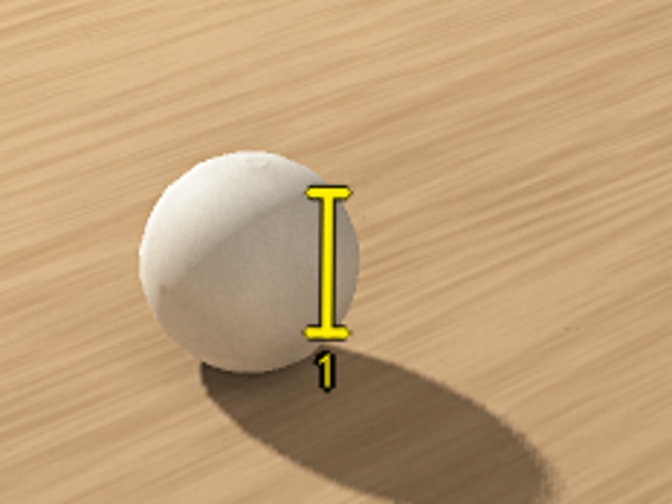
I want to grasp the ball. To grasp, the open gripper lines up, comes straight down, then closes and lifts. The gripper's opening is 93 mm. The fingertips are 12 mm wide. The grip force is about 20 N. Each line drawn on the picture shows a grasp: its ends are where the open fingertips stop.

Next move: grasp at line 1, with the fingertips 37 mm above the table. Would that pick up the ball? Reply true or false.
false
